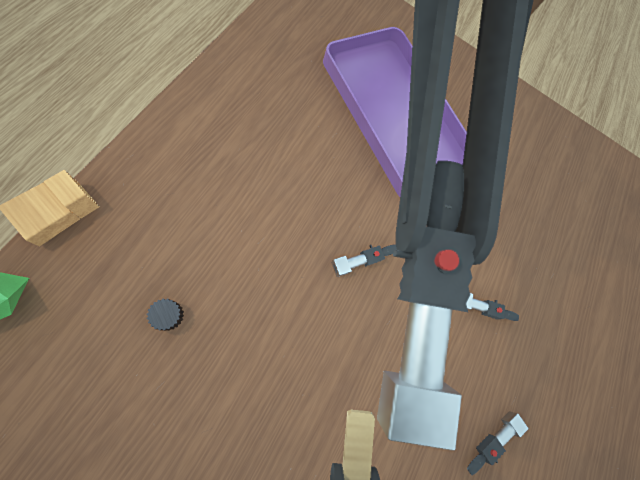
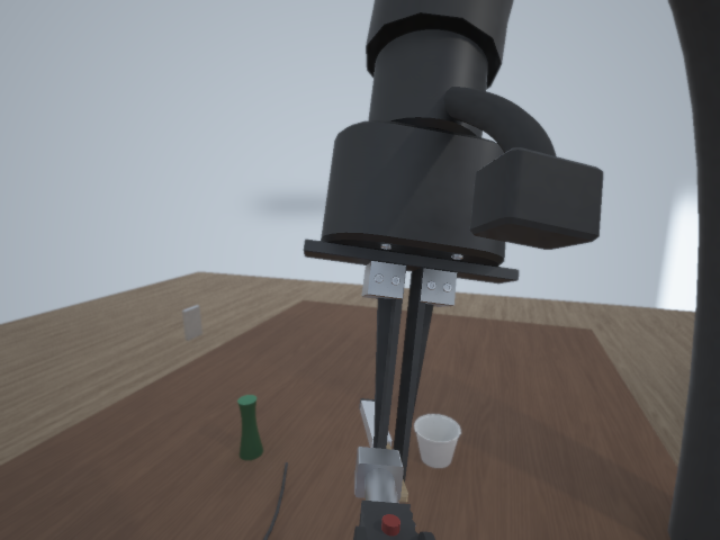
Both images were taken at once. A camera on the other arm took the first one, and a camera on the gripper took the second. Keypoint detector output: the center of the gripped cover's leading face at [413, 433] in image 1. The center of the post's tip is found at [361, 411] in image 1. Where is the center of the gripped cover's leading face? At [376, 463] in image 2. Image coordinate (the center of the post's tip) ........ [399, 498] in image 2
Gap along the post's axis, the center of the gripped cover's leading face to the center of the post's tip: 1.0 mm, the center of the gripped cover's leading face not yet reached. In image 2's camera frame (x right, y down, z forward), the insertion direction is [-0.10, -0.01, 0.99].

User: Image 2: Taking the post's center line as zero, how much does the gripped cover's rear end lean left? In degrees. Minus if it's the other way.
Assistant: 4
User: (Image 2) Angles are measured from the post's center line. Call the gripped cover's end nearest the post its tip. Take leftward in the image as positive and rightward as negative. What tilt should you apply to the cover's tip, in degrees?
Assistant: 4°
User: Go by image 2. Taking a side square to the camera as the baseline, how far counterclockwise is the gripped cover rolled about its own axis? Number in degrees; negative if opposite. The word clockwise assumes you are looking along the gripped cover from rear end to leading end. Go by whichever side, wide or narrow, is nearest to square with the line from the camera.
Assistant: -14
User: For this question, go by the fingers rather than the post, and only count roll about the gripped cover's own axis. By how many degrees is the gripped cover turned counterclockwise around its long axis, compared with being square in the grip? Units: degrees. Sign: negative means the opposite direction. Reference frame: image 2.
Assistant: 0
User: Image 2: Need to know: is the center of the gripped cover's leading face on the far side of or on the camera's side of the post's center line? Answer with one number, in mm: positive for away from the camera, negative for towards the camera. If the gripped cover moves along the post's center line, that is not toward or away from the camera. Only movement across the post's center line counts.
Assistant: -18
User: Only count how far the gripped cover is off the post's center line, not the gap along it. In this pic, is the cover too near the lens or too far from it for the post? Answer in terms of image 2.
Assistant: Too near
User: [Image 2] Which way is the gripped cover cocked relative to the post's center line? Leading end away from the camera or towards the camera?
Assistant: away
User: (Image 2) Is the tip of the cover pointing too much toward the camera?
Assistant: No
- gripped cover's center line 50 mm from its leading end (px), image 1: [438, 246]
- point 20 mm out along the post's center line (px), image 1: [366, 344]
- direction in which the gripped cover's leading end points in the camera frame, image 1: [-0.17, 0.98, -0.12]
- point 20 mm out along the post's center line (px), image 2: [410, 533]
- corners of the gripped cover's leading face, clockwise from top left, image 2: [357, 446], [399, 449], [396, 481], [354, 477]
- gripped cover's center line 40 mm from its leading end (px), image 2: [386, 532]
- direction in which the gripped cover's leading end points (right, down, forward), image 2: [-0.03, -0.01, 1.00]
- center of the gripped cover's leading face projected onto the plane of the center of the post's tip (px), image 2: [376, 462]
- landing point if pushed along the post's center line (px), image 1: [413, 437]
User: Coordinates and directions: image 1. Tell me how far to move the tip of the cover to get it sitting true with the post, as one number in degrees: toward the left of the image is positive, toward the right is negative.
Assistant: -4°
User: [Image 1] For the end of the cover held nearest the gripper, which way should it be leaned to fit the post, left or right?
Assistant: left
